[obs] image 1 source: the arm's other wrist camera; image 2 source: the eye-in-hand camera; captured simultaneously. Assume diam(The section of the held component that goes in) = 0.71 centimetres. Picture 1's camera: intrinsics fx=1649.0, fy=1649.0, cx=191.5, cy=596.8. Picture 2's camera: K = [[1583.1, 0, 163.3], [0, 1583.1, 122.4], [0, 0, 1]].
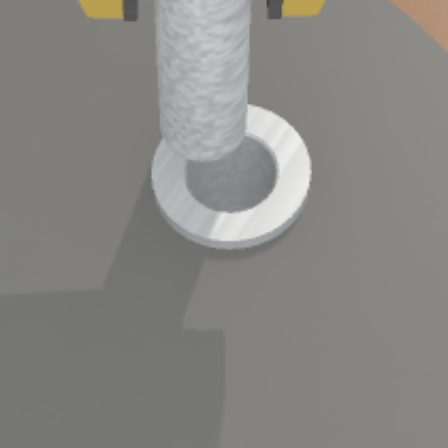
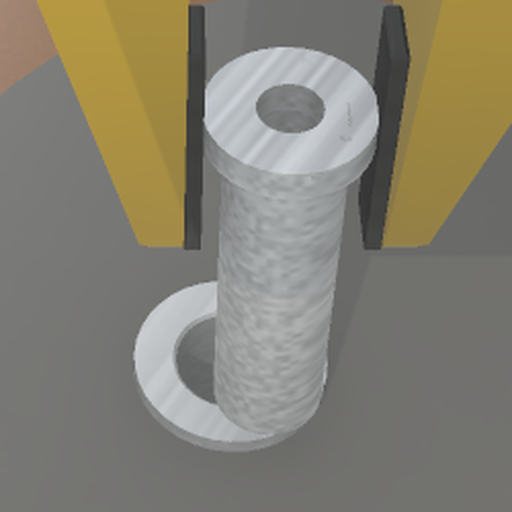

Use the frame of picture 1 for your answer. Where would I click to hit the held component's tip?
(203, 124)

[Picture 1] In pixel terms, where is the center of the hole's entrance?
(231, 171)

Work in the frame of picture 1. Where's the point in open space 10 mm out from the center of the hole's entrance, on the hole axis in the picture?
(228, 97)

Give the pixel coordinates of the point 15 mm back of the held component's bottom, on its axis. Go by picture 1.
(202, 6)

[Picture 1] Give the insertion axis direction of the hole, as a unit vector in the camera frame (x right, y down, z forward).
[0.04, 0.32, 0.95]

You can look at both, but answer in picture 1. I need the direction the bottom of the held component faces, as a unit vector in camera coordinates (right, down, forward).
[0.01, 0.30, 0.95]

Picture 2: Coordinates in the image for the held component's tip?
(267, 388)

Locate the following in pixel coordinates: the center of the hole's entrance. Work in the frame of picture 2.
(230, 358)

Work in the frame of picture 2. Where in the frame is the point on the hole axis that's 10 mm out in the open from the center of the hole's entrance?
(241, 267)

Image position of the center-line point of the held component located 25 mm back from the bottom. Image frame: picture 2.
(289, 125)

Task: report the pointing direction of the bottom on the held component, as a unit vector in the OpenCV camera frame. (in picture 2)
[0.00, 0.69, 0.72]

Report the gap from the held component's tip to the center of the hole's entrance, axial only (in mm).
1.6 mm

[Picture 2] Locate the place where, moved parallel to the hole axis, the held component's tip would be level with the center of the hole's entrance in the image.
(265, 402)

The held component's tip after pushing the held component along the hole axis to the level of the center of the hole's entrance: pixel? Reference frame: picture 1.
(204, 135)

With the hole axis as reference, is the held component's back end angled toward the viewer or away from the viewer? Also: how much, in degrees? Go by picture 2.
away, 1 degree

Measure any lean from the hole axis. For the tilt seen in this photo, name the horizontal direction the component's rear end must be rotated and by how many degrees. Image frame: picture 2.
Right, 2°

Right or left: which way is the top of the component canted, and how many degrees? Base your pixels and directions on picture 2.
Left, 2 degrees

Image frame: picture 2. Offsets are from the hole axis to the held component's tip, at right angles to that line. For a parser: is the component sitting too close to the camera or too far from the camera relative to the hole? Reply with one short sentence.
It is too close to the camera.

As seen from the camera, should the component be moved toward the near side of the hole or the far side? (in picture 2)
far
